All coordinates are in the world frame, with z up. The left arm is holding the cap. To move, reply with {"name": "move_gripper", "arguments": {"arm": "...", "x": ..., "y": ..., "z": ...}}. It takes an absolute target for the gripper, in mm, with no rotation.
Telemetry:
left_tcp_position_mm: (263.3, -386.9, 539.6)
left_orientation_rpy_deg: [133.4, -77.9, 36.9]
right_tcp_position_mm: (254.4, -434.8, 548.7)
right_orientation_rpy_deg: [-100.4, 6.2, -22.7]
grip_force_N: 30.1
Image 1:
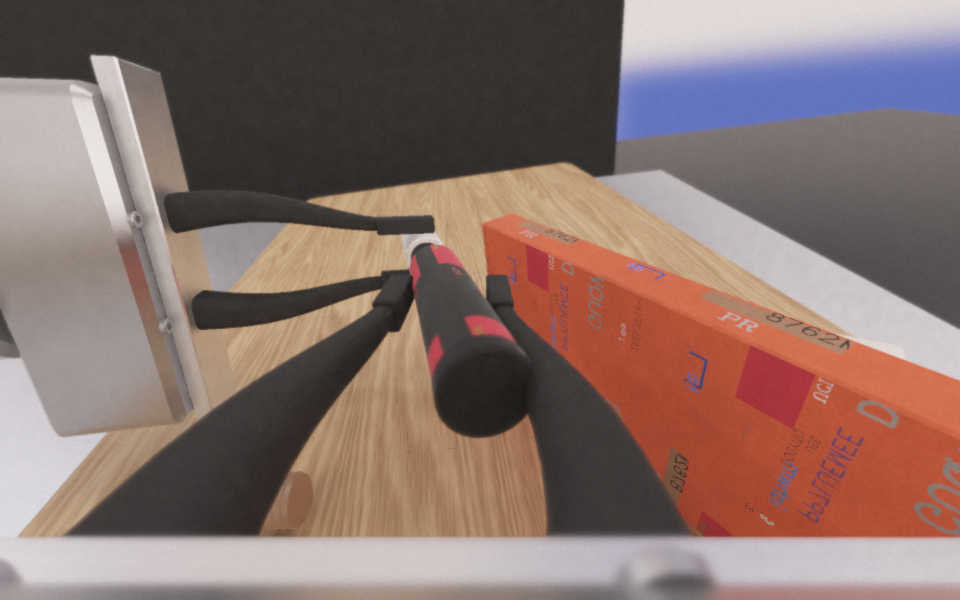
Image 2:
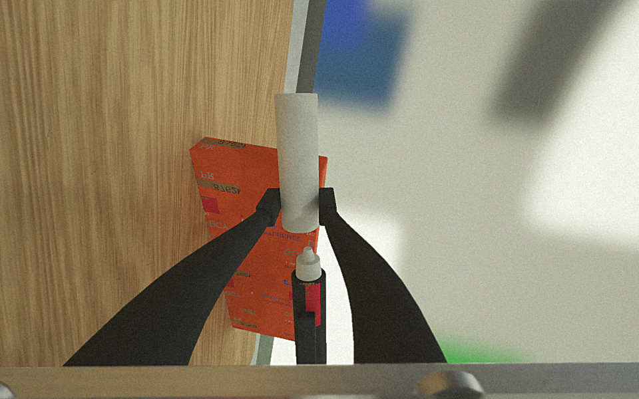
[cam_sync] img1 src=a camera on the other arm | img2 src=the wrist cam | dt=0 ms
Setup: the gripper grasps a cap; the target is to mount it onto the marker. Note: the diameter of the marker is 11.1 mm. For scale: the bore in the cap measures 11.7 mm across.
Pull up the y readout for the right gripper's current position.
-434.8

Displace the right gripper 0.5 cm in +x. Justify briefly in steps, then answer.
Now at (254.4, -434.8, 548.7)
Move by (5.0, 0.0, 0.0)
x: 254.4 + 5.0 = 259.4
y: -434.8 + 0.0 = -434.8
z: 548.7 + 0.0 = 548.7
Answer: {"name": "move_gripper", "arguments": {"arm": "right", "x": 259.4, "y": -434.8, "z": 548.7}}

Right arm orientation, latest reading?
[-100.4, 6.2, -22.7]
